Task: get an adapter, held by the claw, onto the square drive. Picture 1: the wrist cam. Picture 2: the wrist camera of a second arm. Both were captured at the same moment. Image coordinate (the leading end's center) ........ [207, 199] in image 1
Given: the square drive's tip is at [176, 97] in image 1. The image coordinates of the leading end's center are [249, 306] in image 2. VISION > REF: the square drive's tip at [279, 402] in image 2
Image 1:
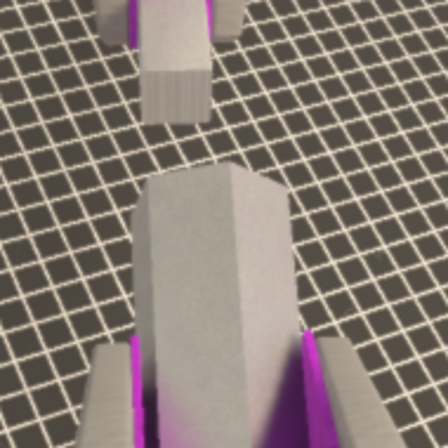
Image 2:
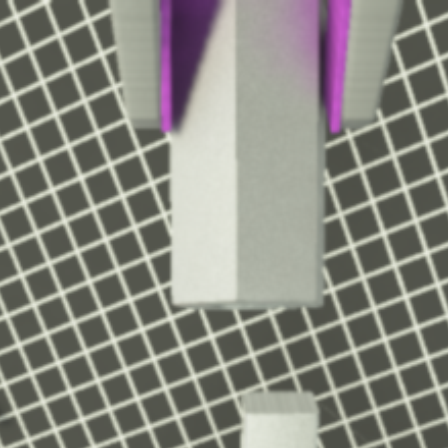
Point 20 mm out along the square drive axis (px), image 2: [284, 249]
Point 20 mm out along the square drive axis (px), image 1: [184, 207]

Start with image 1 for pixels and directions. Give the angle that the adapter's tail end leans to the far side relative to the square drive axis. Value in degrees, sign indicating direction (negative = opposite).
15

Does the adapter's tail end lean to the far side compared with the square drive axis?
Yes
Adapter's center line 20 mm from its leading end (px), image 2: [249, 153]

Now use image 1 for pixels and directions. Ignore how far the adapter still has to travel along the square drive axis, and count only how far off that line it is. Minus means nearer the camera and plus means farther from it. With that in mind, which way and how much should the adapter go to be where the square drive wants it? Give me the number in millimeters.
-9 mm
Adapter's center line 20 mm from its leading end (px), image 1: [216, 338]
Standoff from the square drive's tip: 11 mm

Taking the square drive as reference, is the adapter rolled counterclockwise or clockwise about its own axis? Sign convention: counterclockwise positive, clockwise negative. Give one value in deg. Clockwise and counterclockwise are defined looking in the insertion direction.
-12

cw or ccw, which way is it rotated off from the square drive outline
cw
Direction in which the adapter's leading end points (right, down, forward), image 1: [-0.04, -0.93, 0.36]
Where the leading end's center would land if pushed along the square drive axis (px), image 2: [248, 384]
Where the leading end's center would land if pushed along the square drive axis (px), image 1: [202, 142]

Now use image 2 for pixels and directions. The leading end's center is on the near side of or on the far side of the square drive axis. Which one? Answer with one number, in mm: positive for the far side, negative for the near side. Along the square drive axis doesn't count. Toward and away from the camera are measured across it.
8
